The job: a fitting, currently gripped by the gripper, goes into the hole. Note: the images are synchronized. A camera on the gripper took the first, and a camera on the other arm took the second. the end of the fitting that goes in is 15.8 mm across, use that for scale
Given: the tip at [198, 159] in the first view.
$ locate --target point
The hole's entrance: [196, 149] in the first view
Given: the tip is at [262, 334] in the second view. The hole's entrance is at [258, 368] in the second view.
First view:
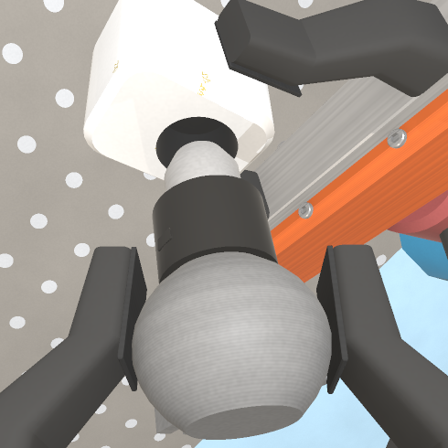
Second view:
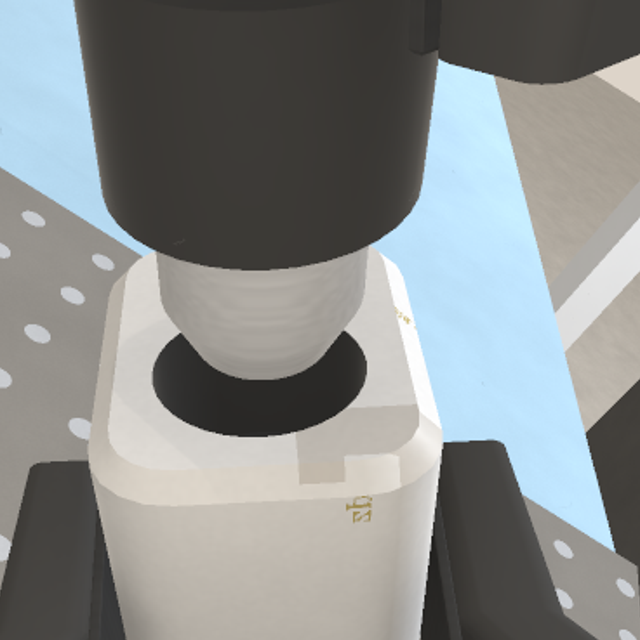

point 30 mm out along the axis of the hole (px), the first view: [201, 263]
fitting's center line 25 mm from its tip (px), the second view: [259, 18]
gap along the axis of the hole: 3 mm
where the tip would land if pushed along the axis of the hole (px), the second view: [263, 368]
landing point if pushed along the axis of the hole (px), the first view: [198, 148]

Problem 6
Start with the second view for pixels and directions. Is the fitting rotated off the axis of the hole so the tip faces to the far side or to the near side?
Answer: far side

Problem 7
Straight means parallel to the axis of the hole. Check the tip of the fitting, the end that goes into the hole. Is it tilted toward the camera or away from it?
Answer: Away from it

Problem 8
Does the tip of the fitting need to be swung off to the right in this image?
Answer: Yes.

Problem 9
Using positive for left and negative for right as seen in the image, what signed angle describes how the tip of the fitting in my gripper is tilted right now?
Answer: 1.5°
